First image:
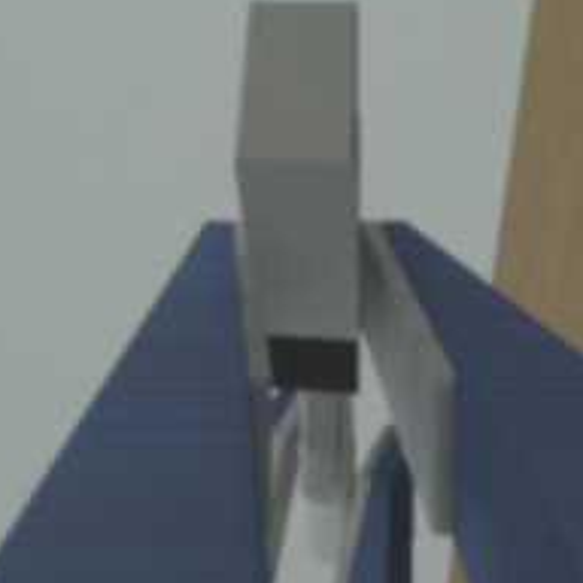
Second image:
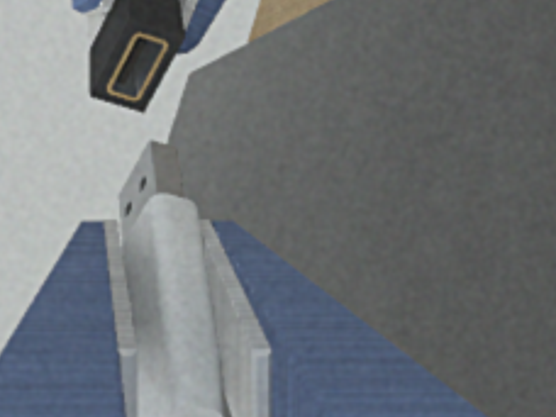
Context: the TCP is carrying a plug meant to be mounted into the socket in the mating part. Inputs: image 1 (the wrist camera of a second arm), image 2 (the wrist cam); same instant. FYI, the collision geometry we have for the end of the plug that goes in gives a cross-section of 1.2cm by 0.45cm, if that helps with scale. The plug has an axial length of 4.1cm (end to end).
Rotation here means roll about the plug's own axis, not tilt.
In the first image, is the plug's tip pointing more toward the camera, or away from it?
Toward
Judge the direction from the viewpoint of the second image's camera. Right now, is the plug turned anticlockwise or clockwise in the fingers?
Clockwise
